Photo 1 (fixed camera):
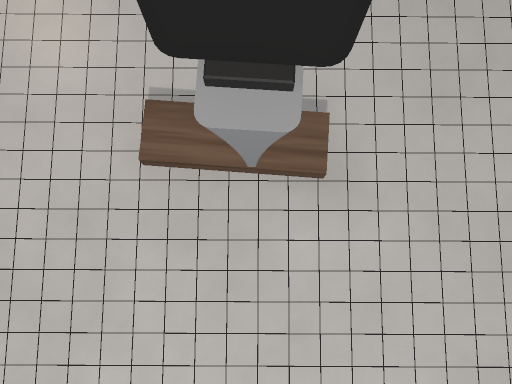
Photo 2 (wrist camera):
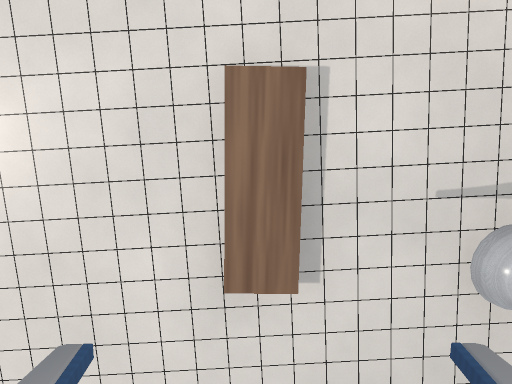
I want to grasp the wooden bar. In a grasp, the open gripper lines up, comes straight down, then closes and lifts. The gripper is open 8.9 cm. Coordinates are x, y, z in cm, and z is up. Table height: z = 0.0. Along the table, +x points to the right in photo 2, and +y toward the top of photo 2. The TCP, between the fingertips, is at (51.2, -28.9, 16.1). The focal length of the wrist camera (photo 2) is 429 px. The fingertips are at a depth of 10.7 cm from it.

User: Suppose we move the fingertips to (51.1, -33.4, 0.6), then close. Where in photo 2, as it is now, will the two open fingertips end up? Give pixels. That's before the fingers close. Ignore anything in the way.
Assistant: (186, 278) and (328, 278)

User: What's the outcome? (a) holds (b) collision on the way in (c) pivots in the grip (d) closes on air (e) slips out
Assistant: a

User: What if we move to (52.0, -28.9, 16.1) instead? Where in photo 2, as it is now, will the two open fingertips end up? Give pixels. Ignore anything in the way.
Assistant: (123, 349) and (478, 349)

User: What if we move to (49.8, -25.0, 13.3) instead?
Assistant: (69, 177) and (371, 178)

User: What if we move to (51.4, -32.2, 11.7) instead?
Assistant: (149, 365) and (392, 364)
